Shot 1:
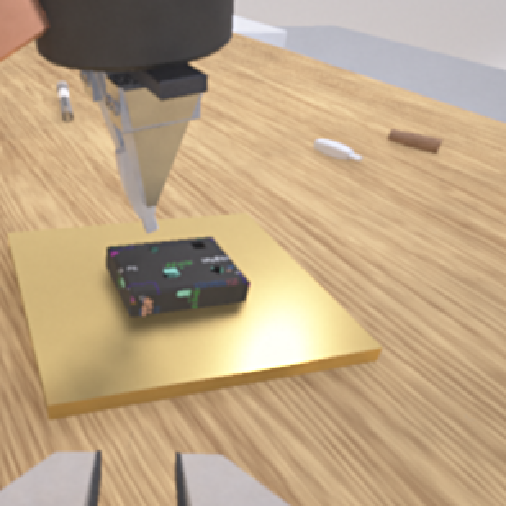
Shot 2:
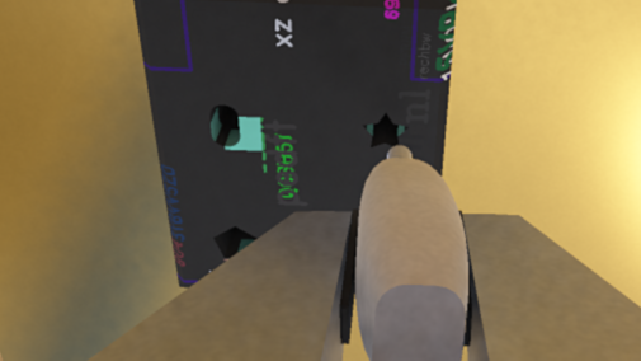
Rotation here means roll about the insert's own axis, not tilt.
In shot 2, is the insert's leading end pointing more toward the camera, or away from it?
Away
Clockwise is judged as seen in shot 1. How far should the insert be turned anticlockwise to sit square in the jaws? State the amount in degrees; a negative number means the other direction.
3.3
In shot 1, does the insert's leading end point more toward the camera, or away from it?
Away
